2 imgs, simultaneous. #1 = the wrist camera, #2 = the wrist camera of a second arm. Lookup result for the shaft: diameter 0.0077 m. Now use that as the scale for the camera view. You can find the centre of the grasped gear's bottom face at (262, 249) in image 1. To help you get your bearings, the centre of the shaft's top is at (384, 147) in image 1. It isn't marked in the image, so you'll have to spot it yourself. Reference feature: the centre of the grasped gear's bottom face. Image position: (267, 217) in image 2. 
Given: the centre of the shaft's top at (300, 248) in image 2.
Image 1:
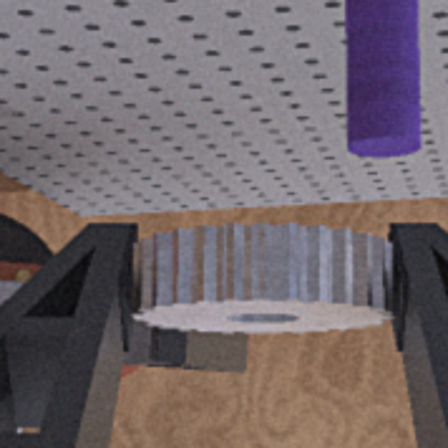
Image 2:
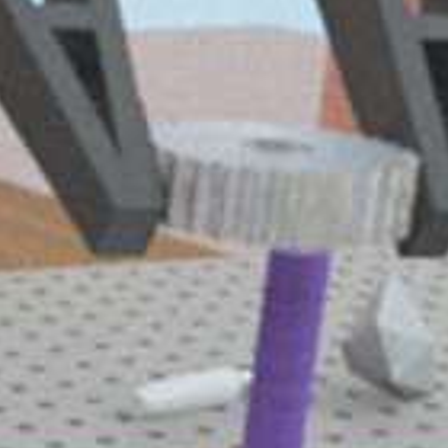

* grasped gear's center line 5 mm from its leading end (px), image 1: (262, 292)
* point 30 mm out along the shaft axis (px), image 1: (389, 444)
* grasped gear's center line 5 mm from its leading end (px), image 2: (273, 172)
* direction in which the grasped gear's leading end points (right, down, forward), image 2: [-0.05, 0.92, 0.38]
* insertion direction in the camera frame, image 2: [-0.05, 0.92, 0.38]
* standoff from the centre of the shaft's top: 7.4 mm
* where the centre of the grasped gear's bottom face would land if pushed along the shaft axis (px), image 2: (258, 283)
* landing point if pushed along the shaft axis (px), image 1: (262, 187)

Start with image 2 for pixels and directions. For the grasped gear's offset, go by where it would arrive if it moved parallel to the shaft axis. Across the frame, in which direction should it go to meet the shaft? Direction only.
right

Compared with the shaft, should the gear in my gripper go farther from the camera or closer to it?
It should go farther from the camera.

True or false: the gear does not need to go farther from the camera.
False

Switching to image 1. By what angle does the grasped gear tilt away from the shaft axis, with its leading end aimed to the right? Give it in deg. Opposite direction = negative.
0
